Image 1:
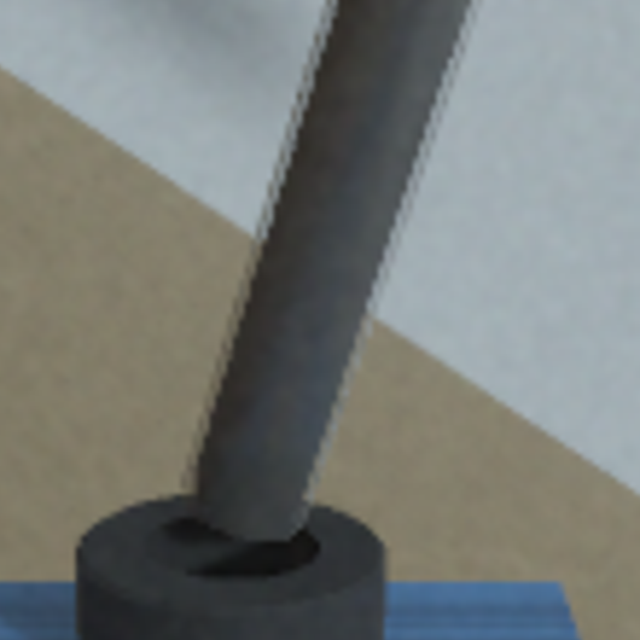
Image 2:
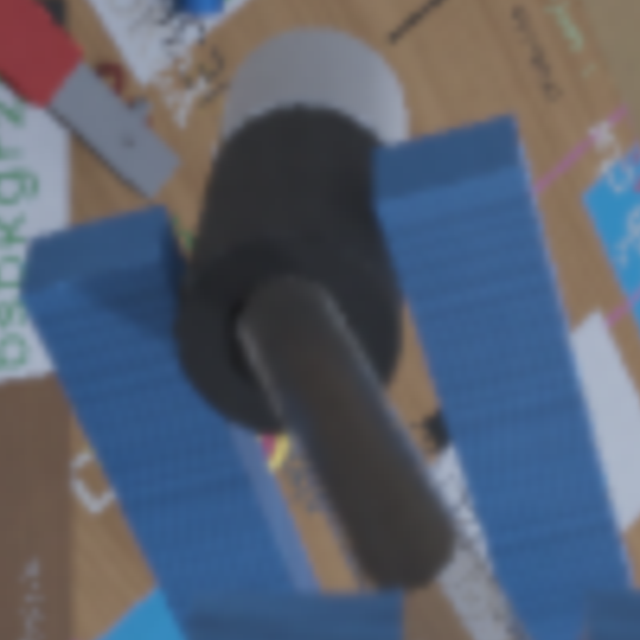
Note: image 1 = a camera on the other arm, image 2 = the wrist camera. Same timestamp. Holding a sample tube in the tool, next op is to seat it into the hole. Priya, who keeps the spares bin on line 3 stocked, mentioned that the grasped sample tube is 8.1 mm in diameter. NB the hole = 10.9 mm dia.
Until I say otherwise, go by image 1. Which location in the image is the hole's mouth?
[231, 544]
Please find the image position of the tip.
[239, 512]
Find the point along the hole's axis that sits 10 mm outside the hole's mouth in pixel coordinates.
[233, 389]
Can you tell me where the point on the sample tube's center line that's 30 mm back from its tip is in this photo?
[390, 41]
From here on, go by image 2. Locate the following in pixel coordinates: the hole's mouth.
[288, 340]
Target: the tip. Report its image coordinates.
[285, 317]
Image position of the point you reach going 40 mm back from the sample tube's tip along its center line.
[417, 568]
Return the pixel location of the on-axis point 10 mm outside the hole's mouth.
[281, 395]
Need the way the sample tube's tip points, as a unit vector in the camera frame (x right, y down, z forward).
[-0.28, -0.53, 0.80]
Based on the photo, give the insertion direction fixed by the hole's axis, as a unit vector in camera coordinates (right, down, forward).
[-0.01, -0.54, 0.84]
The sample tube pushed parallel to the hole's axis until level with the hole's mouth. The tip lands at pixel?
[286, 311]
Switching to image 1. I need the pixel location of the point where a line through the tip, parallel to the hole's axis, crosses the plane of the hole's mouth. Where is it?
[239, 529]
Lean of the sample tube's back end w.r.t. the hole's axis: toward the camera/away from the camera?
toward
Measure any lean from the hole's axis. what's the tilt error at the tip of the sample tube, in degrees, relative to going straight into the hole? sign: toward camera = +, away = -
-4°
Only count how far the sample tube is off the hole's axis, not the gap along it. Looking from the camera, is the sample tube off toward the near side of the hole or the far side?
Far side
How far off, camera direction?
2.5 mm too far from the camera.
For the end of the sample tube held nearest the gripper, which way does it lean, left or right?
right
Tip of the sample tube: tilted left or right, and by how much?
Left by 15°
